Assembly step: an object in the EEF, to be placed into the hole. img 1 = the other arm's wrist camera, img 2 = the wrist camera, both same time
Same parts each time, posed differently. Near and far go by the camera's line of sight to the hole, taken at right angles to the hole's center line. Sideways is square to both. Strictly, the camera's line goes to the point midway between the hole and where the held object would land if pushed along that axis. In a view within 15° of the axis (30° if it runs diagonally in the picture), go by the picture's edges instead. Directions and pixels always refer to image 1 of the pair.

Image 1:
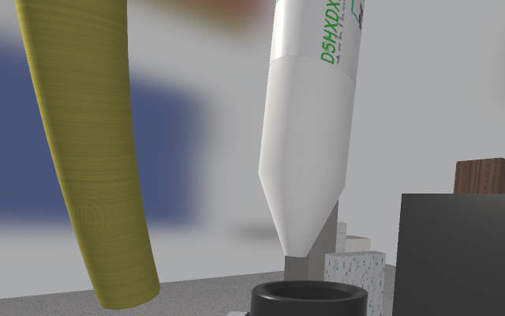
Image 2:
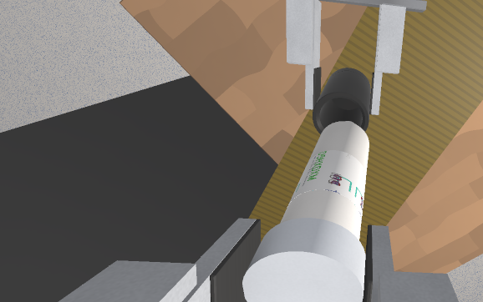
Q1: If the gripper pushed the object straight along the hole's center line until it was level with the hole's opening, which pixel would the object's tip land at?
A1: (293, 287)

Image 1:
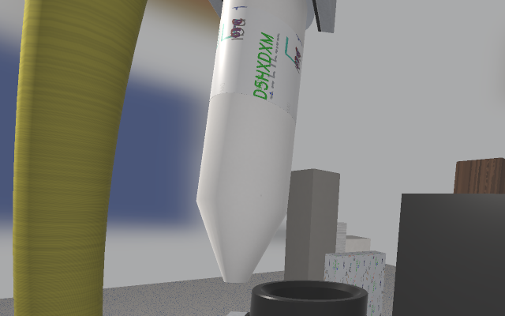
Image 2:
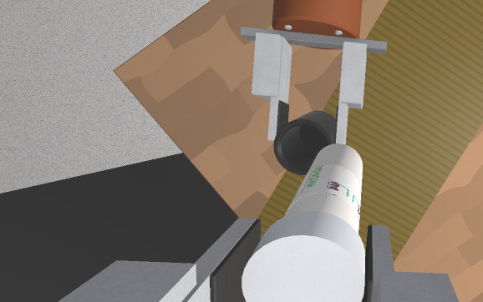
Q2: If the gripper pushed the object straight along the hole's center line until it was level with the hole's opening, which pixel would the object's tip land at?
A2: (235, 283)

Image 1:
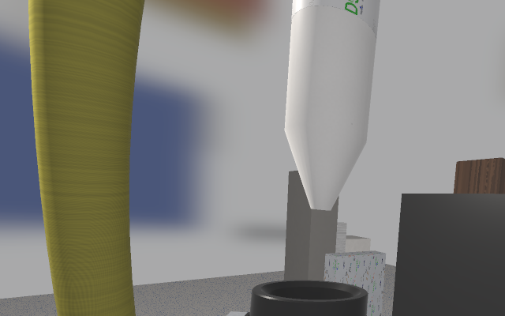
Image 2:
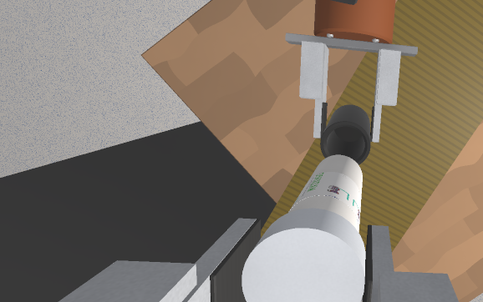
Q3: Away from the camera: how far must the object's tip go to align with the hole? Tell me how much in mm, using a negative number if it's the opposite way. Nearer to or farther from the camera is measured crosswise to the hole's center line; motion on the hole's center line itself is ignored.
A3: -5.1
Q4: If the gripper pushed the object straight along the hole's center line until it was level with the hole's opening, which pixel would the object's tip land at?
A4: (314, 286)

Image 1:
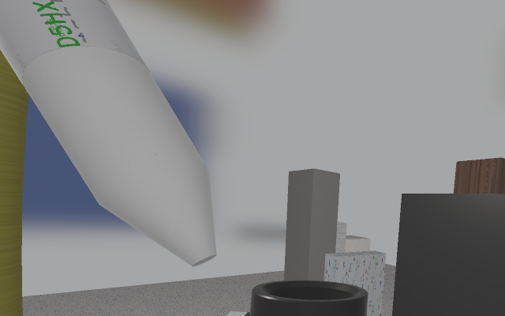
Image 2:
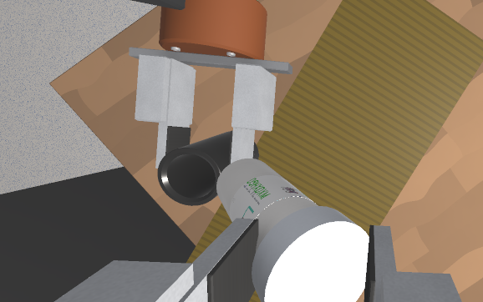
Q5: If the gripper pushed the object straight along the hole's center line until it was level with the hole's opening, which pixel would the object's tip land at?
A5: (202, 287)

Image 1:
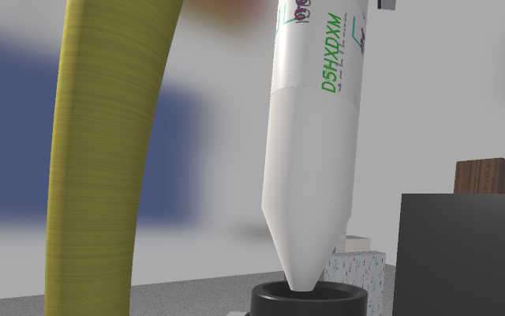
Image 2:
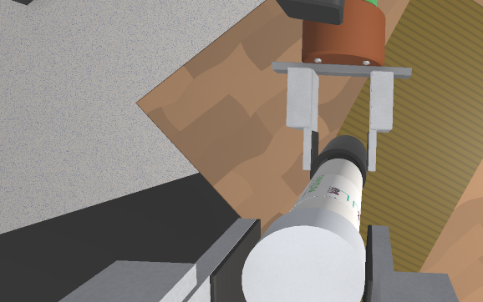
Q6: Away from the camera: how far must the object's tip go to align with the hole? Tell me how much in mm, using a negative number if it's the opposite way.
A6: +3.8
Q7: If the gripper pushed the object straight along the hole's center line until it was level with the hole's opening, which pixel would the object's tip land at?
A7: (301, 290)

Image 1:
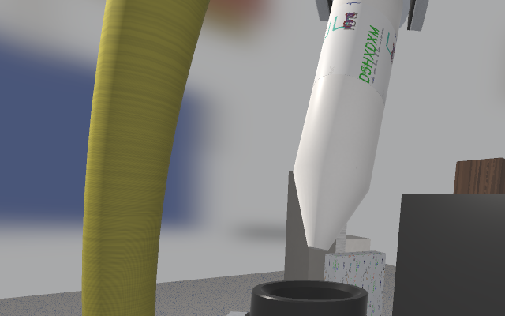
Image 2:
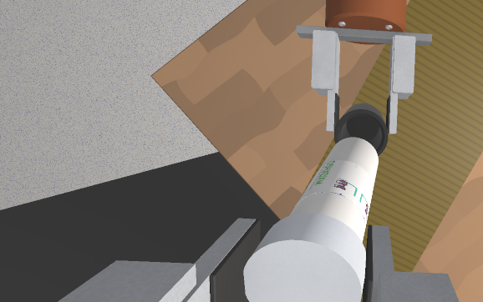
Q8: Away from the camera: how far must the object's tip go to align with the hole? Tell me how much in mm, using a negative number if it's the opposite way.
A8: -3.5
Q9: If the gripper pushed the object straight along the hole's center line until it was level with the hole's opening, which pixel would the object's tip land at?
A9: (314, 287)
